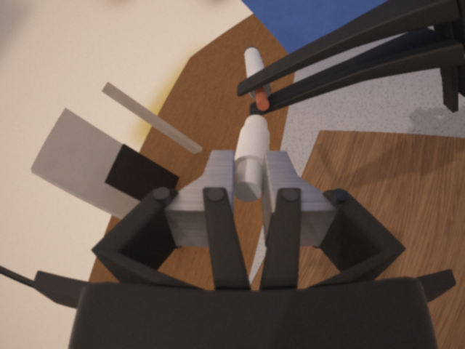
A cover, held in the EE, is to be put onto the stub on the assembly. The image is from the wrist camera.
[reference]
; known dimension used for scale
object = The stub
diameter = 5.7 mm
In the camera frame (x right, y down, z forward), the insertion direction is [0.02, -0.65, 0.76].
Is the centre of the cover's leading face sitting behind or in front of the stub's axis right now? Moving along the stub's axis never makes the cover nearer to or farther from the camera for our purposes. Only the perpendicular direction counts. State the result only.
behind

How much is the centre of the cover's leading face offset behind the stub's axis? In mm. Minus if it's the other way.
+10

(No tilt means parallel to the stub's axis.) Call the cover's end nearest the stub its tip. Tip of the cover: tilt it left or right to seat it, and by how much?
Left by 7°

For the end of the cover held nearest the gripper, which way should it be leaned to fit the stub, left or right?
right

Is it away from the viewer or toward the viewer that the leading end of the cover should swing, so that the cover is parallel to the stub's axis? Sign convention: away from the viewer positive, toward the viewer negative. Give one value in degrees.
-1

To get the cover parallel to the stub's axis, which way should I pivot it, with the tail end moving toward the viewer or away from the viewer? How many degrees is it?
1 degree away

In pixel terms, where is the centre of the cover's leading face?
(256, 124)

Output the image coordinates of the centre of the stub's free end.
(263, 105)

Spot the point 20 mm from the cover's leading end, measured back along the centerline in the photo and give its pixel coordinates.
(253, 147)

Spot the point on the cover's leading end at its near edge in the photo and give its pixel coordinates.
(254, 114)

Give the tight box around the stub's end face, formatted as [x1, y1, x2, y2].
[257, 99, 269, 110]

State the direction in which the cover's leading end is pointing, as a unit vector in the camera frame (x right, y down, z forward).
[0.14, -0.65, 0.75]

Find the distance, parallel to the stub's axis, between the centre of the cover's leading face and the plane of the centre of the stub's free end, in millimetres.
1 mm

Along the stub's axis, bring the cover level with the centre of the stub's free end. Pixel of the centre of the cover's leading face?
(256, 123)

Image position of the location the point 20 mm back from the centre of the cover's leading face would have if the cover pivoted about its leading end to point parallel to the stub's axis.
(259, 147)

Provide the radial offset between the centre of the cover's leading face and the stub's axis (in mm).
11
